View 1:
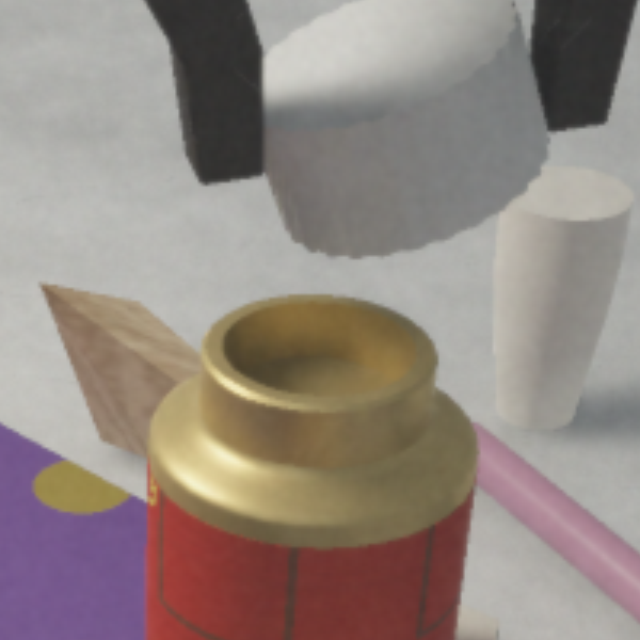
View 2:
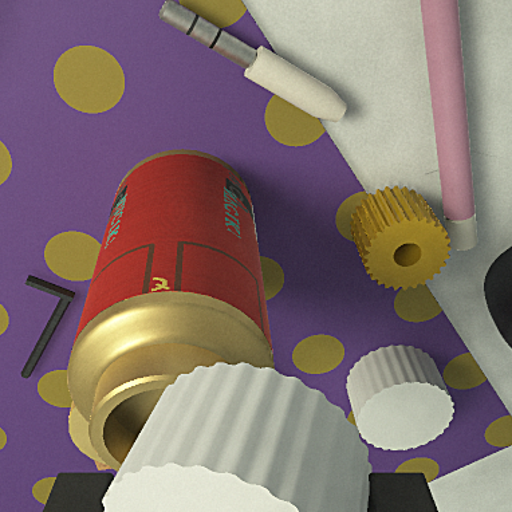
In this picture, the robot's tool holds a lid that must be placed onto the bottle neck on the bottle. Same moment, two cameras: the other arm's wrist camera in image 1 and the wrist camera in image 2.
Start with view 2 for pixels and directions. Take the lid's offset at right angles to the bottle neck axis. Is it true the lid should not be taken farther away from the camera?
No

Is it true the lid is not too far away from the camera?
Yes

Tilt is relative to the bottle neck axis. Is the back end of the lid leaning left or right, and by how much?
Left, 20.4°

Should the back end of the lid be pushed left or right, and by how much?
Right, 20.4°

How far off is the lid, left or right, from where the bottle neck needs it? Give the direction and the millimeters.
16.7 mm right

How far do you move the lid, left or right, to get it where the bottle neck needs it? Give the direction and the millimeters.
16.7 mm left

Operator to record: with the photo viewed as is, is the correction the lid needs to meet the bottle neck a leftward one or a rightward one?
Leftward
